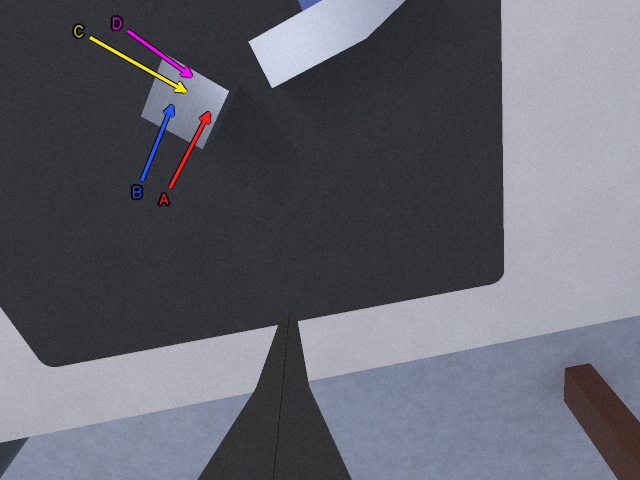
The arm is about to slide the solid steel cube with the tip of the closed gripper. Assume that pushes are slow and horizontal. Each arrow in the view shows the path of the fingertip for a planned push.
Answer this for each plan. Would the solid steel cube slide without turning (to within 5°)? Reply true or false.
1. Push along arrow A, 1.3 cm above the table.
false
